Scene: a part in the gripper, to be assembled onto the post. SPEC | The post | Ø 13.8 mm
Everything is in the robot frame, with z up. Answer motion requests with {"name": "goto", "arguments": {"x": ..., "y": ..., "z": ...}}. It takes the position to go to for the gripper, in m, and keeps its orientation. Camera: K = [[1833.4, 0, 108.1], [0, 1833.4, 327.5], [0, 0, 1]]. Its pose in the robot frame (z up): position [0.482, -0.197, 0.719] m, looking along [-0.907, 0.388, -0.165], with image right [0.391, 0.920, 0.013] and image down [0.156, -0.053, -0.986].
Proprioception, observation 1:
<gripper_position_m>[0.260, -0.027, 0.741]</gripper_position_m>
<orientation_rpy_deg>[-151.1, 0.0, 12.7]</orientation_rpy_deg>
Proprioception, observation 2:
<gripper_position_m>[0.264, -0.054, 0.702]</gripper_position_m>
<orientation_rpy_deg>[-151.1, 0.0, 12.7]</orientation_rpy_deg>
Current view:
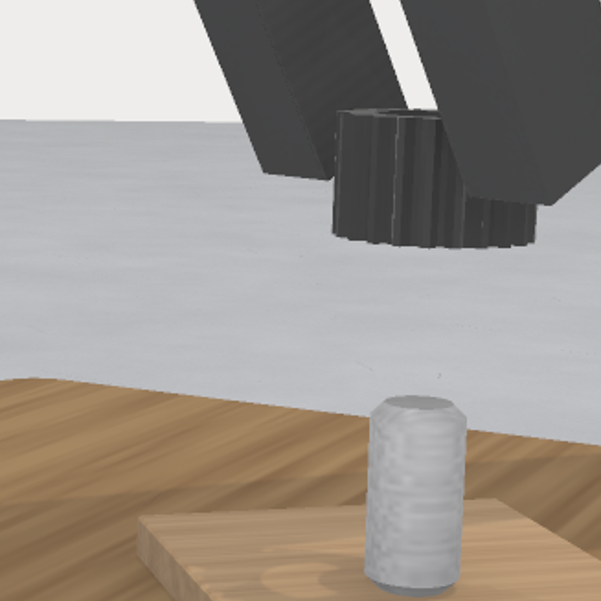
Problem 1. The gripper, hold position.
{"name": "goto", "arguments": {"x": 0.264, "y": -0.054, "z": 0.702}}

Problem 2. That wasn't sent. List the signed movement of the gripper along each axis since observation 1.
[0.004, -0.027, -0.039]
